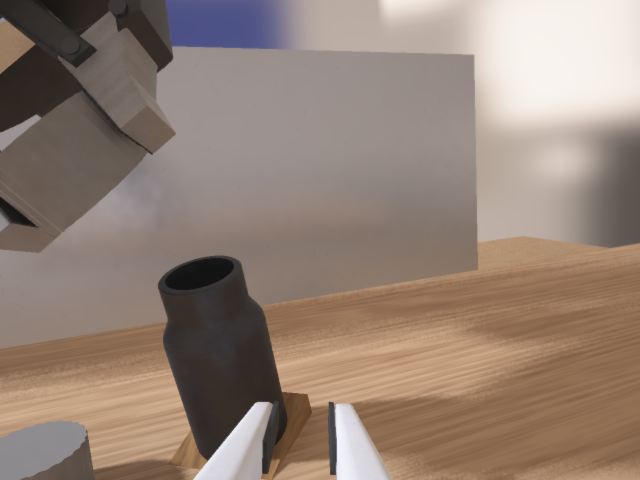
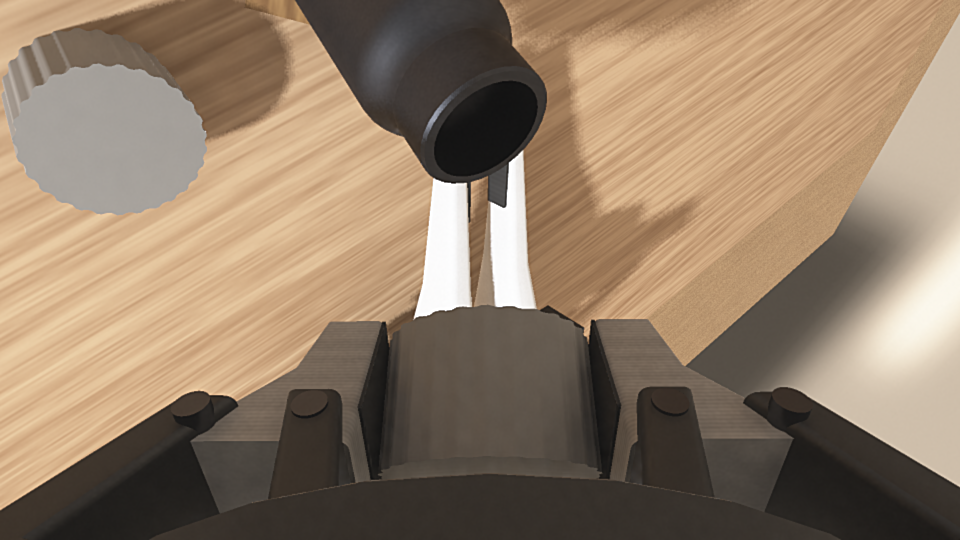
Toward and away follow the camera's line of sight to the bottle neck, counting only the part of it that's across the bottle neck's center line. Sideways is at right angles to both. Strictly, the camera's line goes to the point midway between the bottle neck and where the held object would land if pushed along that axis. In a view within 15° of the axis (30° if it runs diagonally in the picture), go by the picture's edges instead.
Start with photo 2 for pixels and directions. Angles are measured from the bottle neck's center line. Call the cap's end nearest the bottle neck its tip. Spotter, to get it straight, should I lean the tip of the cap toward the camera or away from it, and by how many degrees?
Toward the camera, 11°
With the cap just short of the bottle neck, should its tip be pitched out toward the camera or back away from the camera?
Out toward the camera
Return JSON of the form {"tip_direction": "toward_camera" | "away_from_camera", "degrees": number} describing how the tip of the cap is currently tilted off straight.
{"tip_direction": "away_from_camera", "degrees": 11}
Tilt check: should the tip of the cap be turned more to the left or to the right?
left
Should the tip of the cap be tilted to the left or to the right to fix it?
The tip should be tilted to the left.
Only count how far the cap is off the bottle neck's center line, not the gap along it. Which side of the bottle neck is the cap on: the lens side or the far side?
the far side
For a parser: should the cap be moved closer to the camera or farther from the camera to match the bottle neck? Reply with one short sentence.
It should be moved closer to the camera.
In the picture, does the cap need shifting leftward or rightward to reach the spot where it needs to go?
It needs shifting rightward.
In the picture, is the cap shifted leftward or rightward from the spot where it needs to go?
It's shifted leftward.
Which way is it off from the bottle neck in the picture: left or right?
Left
